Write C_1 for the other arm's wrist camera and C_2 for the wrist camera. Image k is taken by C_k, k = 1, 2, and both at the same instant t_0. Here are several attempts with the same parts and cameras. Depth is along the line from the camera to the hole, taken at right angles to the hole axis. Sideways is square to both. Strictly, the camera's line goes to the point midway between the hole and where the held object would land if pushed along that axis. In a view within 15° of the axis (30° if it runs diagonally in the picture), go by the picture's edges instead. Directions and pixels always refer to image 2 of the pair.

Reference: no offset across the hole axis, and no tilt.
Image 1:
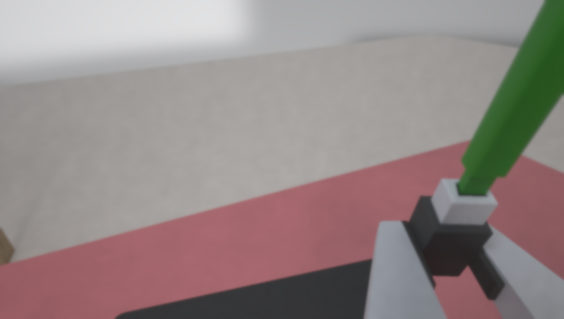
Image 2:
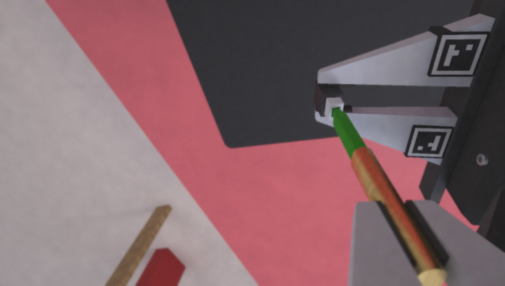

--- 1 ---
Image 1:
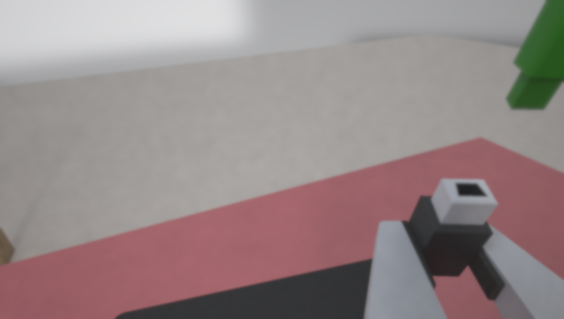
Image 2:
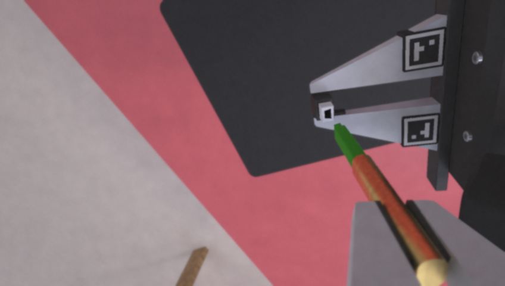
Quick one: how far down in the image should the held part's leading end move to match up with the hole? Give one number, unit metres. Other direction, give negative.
0.0001

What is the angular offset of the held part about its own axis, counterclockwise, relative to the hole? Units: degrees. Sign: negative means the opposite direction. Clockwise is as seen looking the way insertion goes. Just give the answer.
0

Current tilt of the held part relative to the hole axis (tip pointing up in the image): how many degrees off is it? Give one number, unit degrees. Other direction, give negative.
0

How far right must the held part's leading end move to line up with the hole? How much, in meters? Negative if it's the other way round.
-0.0001
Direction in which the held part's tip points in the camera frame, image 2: [0.01, -0.44, 0.90]

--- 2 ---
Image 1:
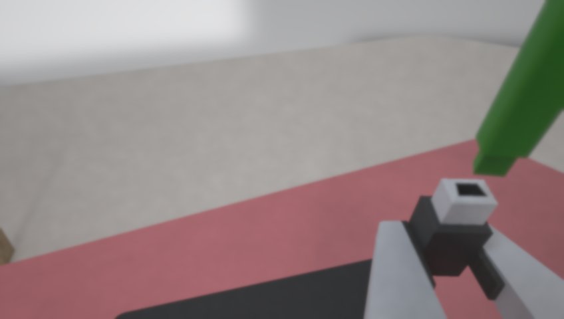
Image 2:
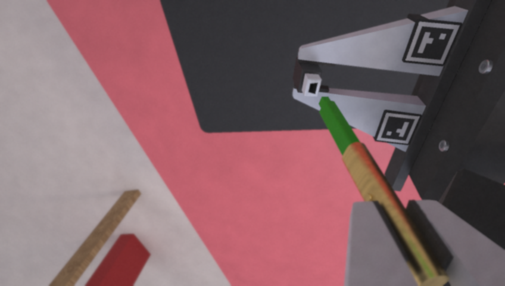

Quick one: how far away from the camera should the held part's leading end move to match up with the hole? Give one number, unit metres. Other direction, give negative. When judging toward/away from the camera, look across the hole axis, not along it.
-0.0032

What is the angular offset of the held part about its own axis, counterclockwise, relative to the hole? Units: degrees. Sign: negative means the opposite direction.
-9

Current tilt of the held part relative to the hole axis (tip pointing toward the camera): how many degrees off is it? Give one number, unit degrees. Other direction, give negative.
6

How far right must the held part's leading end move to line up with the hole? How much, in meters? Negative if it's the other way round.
-0.0013
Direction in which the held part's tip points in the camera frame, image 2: [-0.11, -0.63, 0.77]
